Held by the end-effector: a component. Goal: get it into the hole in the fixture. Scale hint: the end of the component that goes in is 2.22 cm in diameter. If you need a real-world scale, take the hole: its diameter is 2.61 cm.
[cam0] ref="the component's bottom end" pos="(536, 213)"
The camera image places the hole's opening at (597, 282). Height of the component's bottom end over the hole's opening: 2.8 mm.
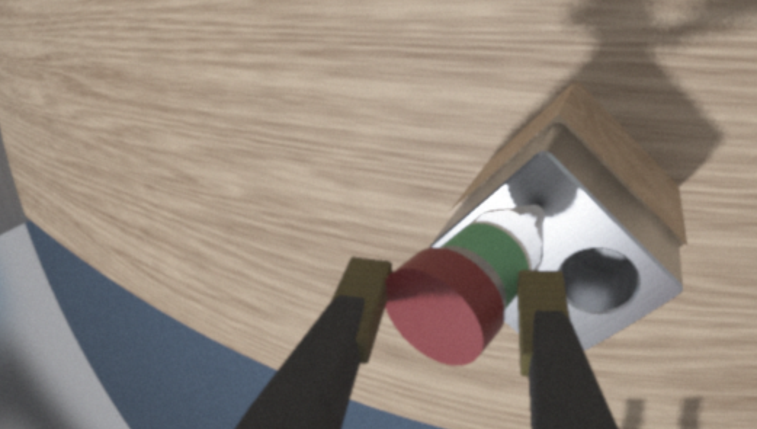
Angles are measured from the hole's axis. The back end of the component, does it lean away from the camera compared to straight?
Yes

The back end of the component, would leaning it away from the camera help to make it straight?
No

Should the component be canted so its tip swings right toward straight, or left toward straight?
Left

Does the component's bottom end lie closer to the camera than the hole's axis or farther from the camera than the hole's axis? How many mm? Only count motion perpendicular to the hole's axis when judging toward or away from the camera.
22 mm closer

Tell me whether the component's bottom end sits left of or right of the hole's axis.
Left

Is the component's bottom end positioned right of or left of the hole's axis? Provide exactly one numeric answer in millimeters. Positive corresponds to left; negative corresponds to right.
+25
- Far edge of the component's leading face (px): (534, 220)
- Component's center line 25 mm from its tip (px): (496, 254)
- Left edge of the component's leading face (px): (528, 210)
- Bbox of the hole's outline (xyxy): [558, 249, 637, 312]
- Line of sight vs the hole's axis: 36.9°
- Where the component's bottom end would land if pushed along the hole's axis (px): (538, 209)
